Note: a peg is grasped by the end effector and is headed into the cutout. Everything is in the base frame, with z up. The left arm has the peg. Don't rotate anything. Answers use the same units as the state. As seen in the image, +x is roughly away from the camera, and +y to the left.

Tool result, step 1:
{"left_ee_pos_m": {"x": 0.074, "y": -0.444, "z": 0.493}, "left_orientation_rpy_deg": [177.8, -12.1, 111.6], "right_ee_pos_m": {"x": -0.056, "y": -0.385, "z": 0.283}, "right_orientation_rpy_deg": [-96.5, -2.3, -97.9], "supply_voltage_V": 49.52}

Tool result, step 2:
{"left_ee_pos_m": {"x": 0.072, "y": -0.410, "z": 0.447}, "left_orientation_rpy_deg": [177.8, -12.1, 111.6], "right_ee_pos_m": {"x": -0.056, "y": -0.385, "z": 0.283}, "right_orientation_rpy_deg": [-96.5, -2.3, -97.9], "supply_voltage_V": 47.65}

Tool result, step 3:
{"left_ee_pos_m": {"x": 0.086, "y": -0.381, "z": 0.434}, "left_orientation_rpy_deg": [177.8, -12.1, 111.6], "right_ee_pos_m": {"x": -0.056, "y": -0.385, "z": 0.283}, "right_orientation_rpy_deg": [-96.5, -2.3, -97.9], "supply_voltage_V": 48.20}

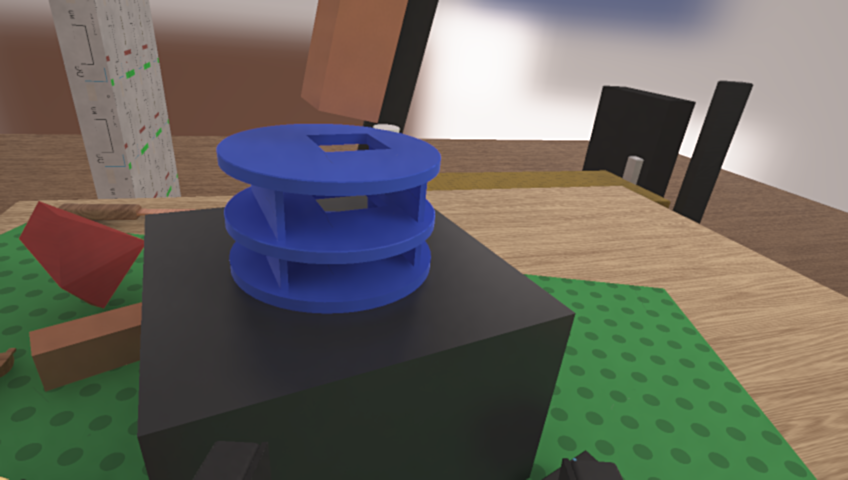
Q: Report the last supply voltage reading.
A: 48.20 V
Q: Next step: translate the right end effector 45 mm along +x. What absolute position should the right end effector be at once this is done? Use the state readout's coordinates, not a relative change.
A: {"x": -0.011, "y": -0.385, "z": 0.283}
